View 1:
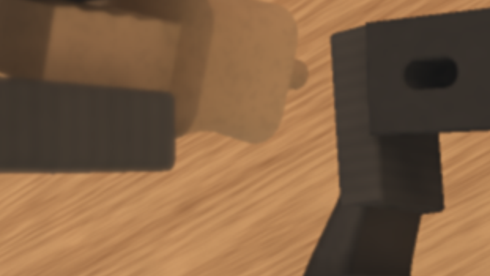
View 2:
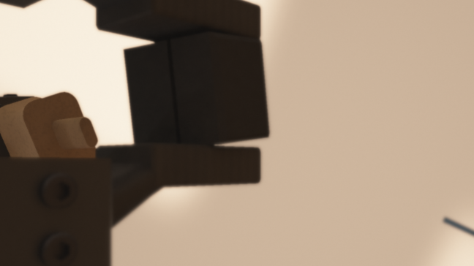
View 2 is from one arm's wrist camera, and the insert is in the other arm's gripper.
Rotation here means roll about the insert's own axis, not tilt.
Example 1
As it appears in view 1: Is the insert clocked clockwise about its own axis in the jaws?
yes
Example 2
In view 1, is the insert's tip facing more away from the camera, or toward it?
away
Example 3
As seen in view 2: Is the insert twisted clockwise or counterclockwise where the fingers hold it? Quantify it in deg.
counterclockwise, 16°
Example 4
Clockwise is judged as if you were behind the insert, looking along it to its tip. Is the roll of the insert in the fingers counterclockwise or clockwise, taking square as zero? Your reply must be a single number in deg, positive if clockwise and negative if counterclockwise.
16
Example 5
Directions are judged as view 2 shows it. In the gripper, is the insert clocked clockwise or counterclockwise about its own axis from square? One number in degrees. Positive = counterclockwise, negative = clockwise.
16
